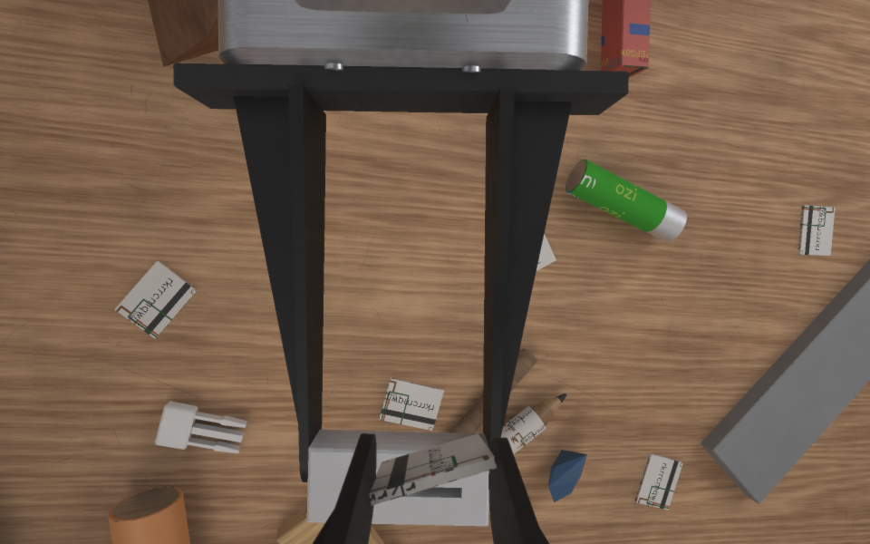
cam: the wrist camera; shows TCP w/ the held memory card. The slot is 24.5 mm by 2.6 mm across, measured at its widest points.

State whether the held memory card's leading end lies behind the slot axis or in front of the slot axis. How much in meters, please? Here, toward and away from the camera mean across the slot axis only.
In front, 0.0140 m

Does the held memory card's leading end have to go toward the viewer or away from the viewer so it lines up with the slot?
Away

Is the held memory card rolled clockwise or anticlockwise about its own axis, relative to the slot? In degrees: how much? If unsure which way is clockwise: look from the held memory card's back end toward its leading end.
Anticlockwise, 17°

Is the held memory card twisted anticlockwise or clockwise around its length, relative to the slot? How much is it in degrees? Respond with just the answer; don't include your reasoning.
Anticlockwise, 17°

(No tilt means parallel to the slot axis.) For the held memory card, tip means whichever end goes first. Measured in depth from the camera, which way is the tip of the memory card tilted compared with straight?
Away from the camera

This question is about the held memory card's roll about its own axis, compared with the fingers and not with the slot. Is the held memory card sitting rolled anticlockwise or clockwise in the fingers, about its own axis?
Anticlockwise

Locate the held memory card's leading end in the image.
(431, 451)

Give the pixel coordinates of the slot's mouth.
(414, 491)

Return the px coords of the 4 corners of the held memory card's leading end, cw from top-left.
(381, 461), (477, 433), (480, 442), (383, 470)

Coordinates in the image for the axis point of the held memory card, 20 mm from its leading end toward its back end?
(432, 468)

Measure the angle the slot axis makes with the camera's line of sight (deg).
23°

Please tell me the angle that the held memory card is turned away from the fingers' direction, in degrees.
19°

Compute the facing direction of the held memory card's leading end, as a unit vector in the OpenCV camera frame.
[-0.02, 0.16, 0.99]

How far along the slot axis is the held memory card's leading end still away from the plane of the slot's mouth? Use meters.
0.0098 m

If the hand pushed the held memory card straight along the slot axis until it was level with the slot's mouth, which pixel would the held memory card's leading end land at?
(430, 438)
